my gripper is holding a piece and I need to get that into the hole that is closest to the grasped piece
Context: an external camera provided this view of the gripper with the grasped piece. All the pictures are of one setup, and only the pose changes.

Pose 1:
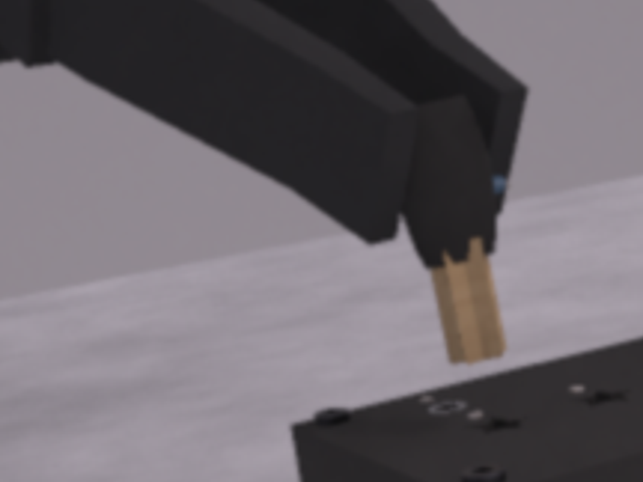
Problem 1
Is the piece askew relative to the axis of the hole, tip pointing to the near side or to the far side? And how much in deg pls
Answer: near side, 4 deg
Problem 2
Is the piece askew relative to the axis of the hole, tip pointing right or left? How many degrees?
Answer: right, 4 deg
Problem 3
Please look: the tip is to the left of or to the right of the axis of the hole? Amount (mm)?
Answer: left, 1 mm
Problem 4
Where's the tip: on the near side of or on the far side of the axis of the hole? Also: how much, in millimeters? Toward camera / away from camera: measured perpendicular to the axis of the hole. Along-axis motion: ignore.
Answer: near side, 1 mm
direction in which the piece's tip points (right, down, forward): [0.22, 0.96, 0.20]

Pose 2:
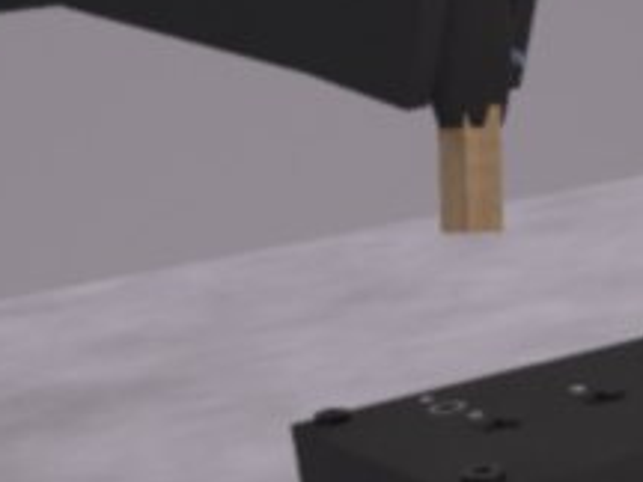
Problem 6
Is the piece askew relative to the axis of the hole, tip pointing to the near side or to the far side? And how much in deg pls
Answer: near side, 3 deg
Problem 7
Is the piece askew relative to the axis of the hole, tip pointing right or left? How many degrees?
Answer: left, 6 deg
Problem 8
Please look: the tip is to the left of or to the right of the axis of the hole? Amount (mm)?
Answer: 0 mm
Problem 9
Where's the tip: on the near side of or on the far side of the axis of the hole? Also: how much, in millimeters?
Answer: near side, 2 mm
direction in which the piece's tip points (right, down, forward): [0.04, 0.98, 0.22]

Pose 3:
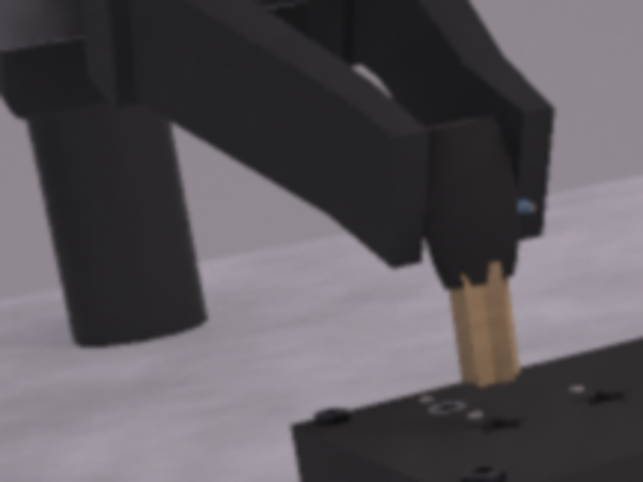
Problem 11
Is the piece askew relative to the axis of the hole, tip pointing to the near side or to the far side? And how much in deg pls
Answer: 0 deg
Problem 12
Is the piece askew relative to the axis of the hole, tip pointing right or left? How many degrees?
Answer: 0 deg
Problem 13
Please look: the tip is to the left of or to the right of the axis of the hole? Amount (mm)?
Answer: 0 mm
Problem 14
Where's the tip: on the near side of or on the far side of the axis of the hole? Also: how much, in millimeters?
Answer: 0 mm
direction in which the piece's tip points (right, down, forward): [0.16, 0.95, 0.26]

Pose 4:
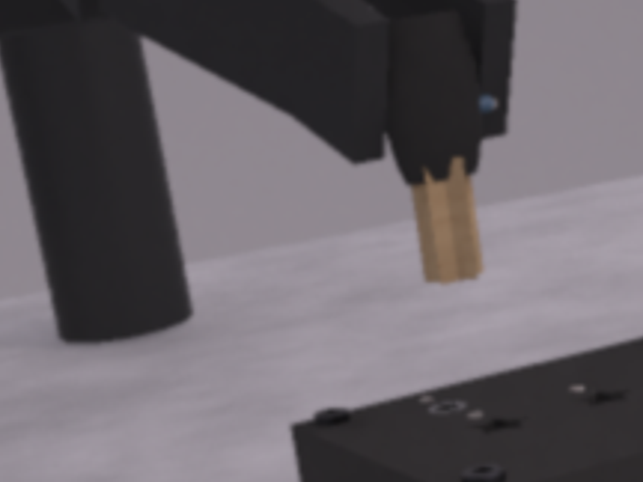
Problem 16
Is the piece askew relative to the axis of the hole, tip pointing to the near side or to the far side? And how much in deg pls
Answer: 0 deg
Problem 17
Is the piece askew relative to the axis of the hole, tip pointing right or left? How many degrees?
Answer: 0 deg
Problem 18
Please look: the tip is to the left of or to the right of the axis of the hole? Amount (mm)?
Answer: left, 3 mm
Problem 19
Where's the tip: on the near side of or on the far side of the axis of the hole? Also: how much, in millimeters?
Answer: far side, 2 mm
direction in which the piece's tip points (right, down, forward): [0.16, 0.95, 0.26]

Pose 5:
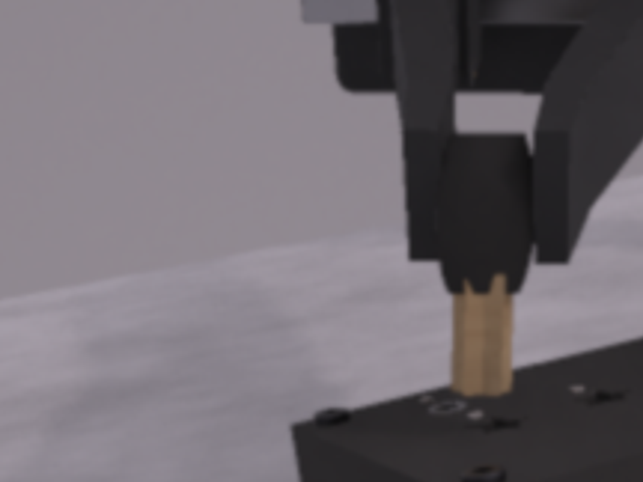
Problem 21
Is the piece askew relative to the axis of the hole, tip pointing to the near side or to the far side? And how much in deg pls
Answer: near side, 4 deg
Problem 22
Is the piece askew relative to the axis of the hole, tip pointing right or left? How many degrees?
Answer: left, 9 deg
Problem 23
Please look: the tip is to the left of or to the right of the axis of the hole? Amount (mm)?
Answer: left, 2 mm
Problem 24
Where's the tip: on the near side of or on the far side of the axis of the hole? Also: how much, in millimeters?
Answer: near side, 1 mm
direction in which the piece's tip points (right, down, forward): [-0.01, 0.98, 0.20]

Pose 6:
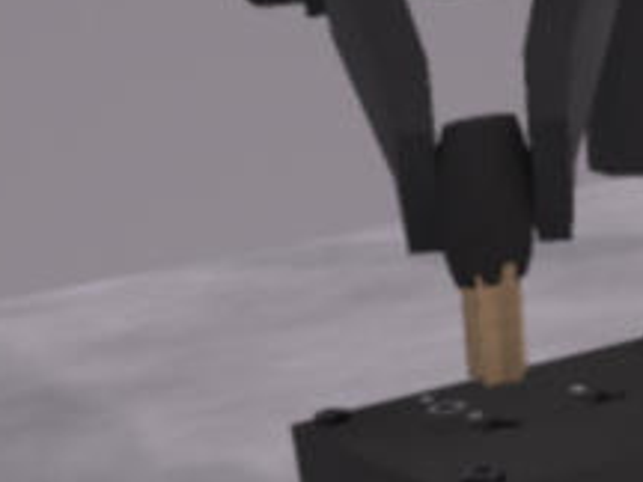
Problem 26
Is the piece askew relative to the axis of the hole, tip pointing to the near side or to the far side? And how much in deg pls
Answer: far side, 6 deg
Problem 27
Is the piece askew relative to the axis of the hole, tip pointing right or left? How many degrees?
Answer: left, 3 deg
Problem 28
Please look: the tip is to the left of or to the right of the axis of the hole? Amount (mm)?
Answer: right, 1 mm
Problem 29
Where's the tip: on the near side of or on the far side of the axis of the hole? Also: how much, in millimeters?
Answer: near side, 2 mm
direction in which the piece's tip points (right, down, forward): [0.11, 0.92, 0.37]

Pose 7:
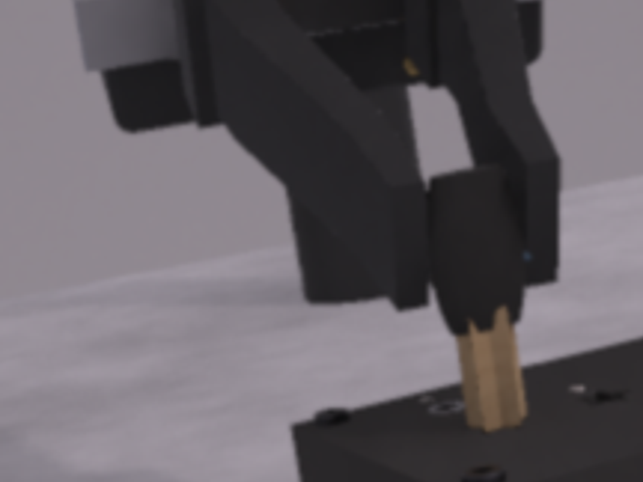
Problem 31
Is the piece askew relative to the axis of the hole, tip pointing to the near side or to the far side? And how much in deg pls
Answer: 0 deg
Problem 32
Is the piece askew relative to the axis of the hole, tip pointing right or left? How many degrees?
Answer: 0 deg
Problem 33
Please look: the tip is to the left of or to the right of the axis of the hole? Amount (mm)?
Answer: 0 mm
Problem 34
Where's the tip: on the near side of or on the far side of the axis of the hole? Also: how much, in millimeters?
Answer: 0 mm
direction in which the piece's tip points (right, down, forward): [0.16, 0.95, 0.27]

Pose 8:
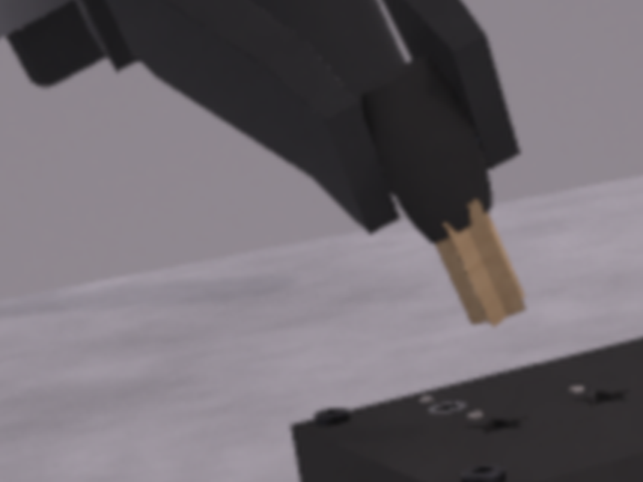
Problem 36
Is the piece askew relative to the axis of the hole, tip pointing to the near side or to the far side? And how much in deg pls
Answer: far side, 10 deg
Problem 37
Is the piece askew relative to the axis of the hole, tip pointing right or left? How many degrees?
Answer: right, 16 deg
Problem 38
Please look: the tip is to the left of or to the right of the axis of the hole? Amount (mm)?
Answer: right, 3 mm
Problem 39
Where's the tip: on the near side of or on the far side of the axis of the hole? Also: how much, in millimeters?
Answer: near side, 5 mm
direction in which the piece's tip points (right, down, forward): [0.43, 0.82, 0.39]
